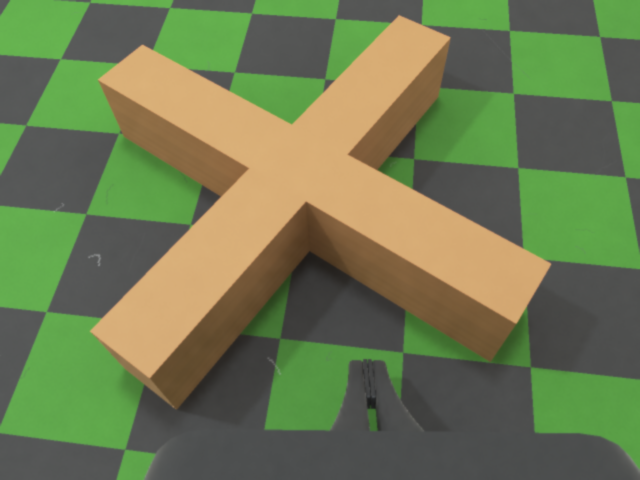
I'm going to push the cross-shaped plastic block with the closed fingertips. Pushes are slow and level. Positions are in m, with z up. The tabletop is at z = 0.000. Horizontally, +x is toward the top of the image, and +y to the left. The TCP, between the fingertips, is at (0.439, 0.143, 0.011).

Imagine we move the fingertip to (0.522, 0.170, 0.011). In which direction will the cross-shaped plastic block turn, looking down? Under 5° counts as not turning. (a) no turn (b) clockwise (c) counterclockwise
a

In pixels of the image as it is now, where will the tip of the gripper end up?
(285, 153)

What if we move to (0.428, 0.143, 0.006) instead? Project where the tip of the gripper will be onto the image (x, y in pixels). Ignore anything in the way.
(367, 403)

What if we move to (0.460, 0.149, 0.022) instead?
(347, 286)

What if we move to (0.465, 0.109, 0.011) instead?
(466, 286)
